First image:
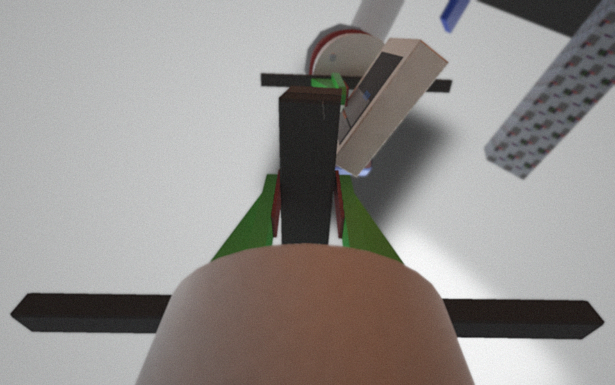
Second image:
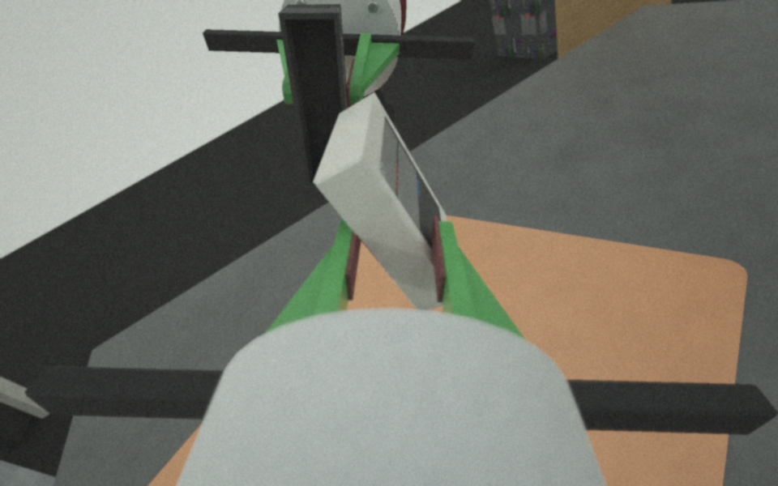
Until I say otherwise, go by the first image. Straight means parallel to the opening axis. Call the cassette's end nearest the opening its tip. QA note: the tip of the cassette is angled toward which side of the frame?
Right
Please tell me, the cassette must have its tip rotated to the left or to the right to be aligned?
To the left.
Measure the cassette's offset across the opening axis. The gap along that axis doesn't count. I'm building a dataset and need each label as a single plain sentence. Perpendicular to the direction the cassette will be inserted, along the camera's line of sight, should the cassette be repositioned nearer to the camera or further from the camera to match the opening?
It should be repositioned further from the camera.
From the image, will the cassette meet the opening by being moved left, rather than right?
Yes
